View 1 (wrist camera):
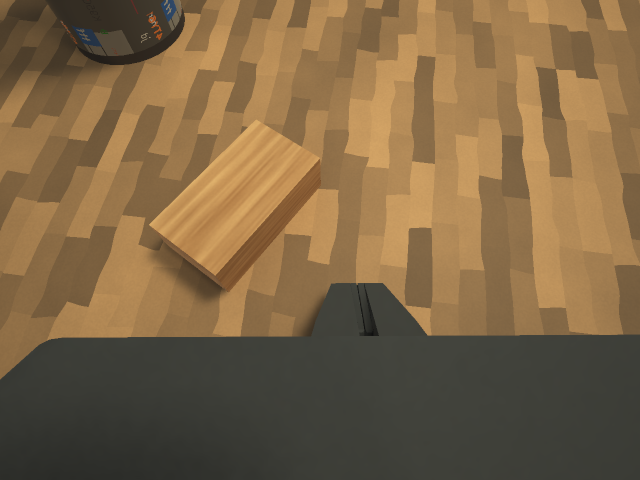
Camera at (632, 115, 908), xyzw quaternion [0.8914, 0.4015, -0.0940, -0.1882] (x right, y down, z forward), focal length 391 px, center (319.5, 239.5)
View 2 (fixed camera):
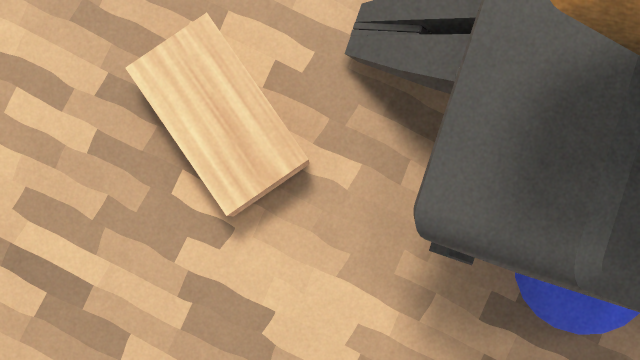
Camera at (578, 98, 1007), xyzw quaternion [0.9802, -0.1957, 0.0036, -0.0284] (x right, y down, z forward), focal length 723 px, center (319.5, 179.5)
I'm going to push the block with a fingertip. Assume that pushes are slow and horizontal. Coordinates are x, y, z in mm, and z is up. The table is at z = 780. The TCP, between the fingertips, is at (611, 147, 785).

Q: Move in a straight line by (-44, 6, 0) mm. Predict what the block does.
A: It slides, and turns counterclockwise by about 25° (seen from above).
